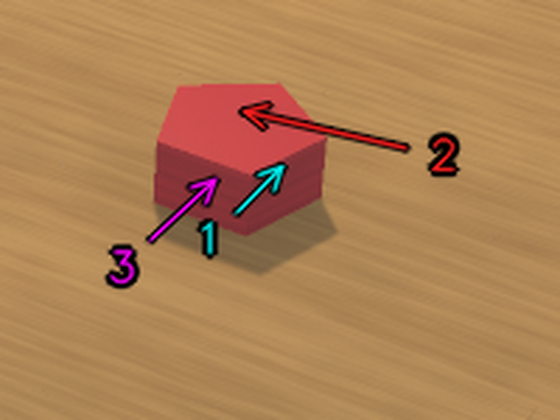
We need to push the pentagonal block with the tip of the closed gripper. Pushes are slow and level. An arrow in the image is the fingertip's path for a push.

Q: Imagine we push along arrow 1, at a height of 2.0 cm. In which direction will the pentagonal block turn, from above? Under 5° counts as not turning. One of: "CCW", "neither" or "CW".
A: CCW
